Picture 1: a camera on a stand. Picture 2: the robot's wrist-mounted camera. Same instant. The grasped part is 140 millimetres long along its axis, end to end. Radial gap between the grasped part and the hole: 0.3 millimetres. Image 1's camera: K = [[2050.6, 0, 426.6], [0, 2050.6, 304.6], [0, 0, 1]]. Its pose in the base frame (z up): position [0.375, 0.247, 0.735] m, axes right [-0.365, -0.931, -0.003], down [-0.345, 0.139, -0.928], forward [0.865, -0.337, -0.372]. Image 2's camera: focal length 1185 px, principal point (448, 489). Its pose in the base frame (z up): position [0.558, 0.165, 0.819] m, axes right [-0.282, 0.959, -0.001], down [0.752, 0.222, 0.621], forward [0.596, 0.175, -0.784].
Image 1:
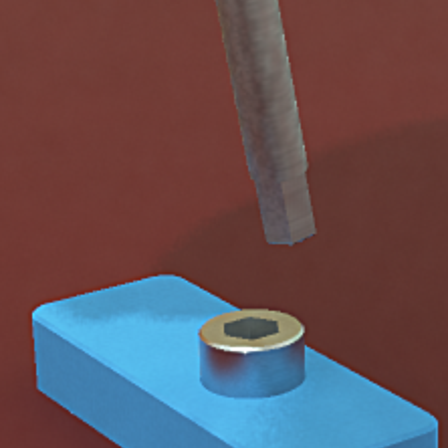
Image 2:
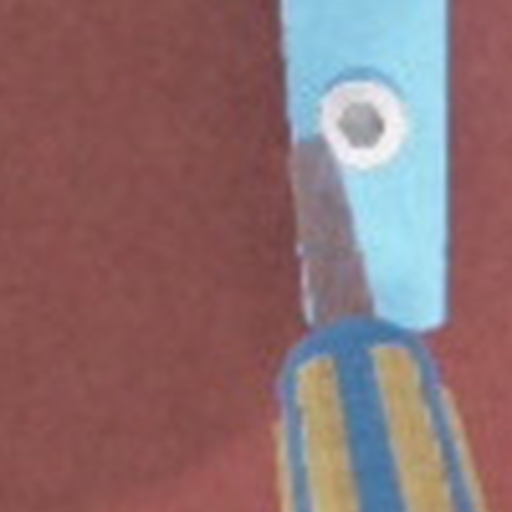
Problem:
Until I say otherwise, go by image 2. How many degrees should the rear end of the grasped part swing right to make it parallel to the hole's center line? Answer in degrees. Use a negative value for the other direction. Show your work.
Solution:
Leading end at (312, 154)
50 mm back along its center line: (343, 310)
If it were straight, that would be at (277, 311)
The difference has a component of 64.6 px right
At about 7.89 px/mm, that's 64.6 / 7.89 = 8.2 mm
Its rear end leans asin(8.2 / 50) = 9° that way, so its leading end points left
So: -9

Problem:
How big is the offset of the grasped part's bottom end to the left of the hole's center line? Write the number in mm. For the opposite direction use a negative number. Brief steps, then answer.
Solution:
Leading end at (312, 154), hole at (361, 125)
Gap along the axis ≈ 12.7 mm
Pushed straight in, it lands at (319, 124)
Its miss has a component of 41.7 px left
Scale that way ≈ 5.98 px/mm
Offset = 41.7 / 5.98 = 7.0 mm
So: 7.0

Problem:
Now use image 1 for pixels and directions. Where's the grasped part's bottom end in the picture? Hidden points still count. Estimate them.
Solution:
(290, 234)

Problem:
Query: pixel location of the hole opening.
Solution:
(251, 328)

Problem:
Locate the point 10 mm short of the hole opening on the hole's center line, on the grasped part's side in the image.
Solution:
(248, 262)

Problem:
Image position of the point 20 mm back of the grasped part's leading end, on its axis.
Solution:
(266, 104)

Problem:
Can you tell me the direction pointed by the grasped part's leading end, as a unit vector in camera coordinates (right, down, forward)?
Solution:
[0.14, 0.88, 0.46]

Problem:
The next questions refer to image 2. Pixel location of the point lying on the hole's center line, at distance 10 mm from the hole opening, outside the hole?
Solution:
(358, 149)

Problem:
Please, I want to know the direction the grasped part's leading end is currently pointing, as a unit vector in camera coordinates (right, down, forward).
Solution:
[-0.17, -0.62, 0.77]

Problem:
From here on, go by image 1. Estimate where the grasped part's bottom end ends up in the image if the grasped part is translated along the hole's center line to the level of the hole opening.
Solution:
(293, 316)

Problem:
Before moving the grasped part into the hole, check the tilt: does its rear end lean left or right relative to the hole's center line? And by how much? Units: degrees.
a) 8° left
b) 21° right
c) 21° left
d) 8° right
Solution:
a

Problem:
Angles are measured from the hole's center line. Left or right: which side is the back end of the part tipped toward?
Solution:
Left
